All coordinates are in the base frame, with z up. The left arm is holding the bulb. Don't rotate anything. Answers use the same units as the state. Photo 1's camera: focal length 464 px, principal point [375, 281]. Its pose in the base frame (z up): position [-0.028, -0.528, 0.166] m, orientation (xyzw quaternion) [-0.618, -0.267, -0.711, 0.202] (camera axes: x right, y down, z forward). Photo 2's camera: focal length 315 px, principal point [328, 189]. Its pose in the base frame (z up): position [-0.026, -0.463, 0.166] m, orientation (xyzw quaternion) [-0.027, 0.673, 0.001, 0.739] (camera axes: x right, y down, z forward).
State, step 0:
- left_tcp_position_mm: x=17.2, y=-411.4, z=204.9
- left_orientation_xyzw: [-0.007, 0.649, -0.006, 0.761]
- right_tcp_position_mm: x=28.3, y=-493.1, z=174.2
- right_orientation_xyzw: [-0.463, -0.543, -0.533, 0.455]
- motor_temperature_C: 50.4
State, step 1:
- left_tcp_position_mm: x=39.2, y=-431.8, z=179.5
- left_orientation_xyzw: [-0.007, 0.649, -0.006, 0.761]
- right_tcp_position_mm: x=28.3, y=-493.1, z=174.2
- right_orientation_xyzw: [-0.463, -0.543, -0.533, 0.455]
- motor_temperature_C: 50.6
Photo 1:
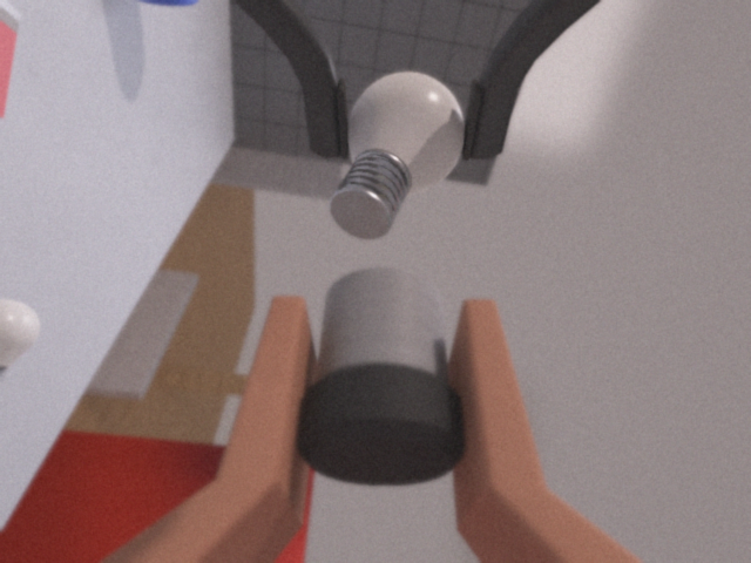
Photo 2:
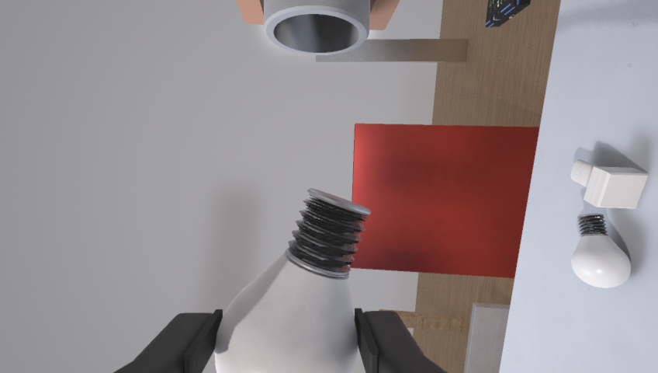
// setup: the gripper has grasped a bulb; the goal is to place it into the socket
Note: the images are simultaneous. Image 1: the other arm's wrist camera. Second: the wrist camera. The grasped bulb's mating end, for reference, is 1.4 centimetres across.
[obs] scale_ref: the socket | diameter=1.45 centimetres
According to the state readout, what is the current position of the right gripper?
x=28.3, y=-493.1, z=174.2
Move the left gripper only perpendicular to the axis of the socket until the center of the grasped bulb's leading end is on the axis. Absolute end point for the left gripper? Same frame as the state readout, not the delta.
x=29.9, y=-431.7, z=183.4
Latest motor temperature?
50.6 C
